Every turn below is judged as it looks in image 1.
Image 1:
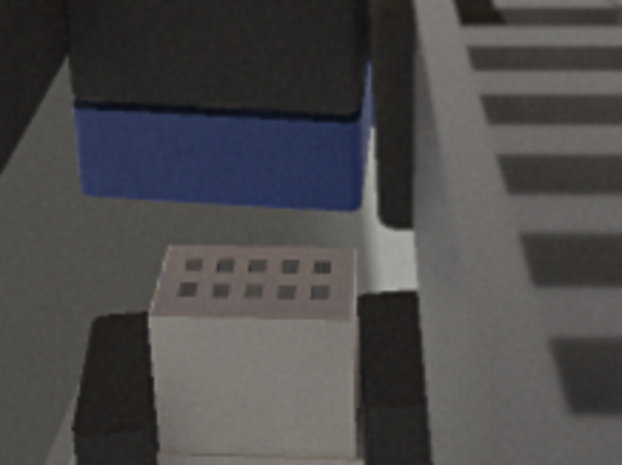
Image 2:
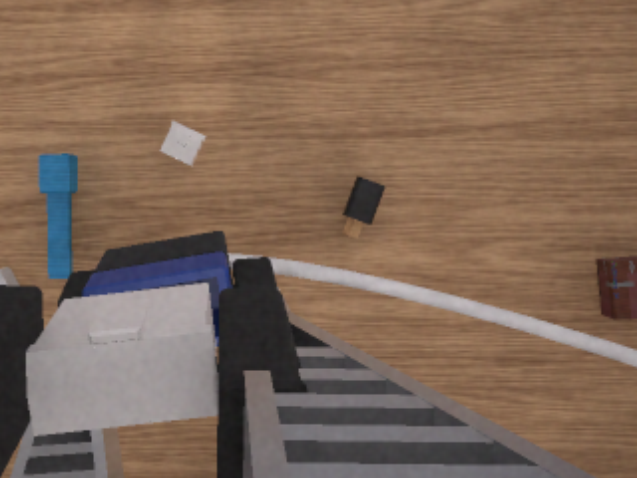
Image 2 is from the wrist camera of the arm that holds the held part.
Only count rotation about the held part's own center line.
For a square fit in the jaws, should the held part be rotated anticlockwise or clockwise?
anticlockwise
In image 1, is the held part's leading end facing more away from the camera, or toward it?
toward
